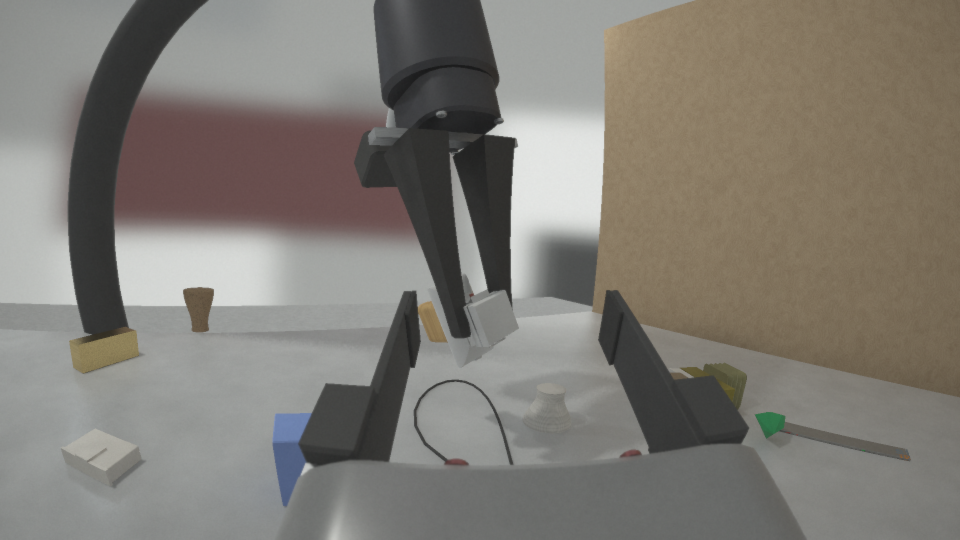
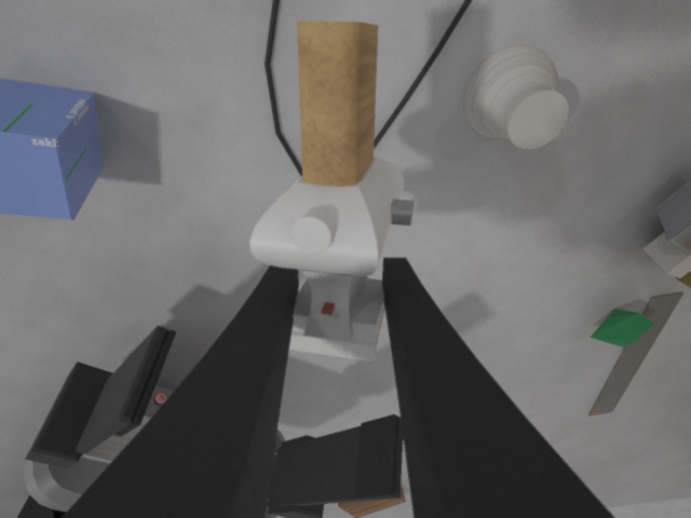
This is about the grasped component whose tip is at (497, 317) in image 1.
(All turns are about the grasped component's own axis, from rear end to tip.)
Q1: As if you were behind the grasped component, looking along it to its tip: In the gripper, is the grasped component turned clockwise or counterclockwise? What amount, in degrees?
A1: clockwise, 12 degrees

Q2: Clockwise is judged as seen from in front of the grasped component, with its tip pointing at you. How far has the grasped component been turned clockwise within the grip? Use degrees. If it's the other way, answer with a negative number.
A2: -12

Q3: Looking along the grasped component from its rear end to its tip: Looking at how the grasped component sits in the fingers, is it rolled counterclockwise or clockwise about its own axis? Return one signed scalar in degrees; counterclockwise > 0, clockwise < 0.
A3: -12
